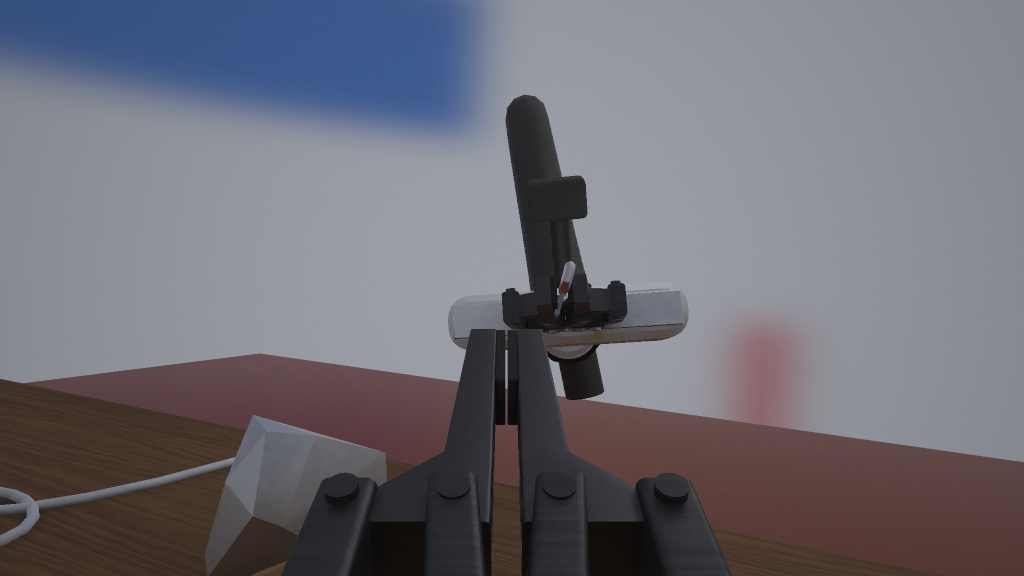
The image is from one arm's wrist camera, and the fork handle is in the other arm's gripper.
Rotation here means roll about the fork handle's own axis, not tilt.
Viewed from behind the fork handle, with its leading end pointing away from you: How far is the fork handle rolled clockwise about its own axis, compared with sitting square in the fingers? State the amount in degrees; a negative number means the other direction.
-19

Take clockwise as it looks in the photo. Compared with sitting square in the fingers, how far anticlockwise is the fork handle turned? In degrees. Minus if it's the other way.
-19

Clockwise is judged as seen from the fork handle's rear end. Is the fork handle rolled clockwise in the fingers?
No
